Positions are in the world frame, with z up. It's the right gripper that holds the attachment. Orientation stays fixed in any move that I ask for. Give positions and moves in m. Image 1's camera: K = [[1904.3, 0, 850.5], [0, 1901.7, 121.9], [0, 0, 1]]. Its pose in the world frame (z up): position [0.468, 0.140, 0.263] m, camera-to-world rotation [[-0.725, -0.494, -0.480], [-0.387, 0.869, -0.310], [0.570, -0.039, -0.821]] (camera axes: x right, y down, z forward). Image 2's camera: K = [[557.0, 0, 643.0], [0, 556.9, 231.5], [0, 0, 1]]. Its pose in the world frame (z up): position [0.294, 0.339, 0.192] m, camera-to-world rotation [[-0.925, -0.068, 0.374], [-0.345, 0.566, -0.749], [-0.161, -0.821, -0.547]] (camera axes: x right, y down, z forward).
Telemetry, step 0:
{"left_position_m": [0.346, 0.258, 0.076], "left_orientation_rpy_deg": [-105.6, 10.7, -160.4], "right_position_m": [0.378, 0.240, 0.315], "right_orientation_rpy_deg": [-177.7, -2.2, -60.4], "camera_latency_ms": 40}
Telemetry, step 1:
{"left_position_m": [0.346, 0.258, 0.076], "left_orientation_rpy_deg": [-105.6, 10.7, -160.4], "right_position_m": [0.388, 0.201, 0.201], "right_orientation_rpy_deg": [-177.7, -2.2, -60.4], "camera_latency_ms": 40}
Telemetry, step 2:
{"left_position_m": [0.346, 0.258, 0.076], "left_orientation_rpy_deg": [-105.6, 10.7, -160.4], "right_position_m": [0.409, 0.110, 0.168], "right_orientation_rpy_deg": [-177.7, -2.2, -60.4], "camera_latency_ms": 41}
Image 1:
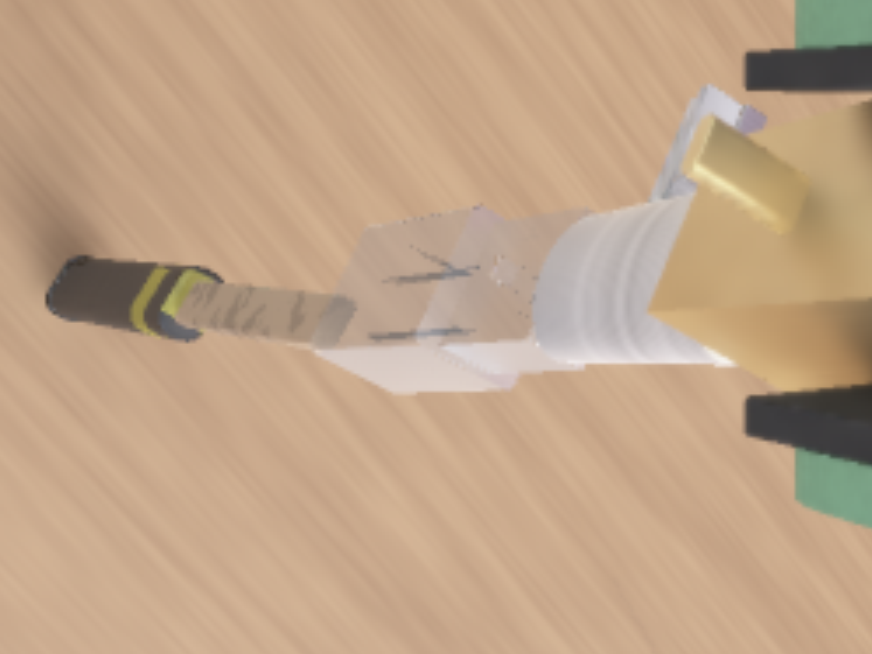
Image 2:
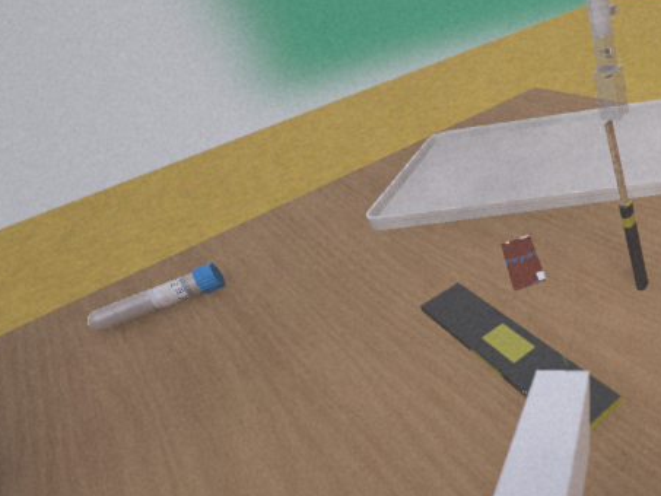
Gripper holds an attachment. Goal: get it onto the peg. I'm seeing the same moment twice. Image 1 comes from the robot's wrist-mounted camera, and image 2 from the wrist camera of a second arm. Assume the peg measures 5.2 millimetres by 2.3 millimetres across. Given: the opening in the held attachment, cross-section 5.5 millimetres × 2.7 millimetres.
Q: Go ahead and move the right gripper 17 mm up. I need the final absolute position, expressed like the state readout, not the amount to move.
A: [0.409, 0.110, 0.185]
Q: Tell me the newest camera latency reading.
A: 41 ms
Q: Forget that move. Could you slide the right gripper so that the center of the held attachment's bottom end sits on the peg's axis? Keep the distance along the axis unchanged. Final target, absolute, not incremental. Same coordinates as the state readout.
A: [0.412, 0.113, 0.168]
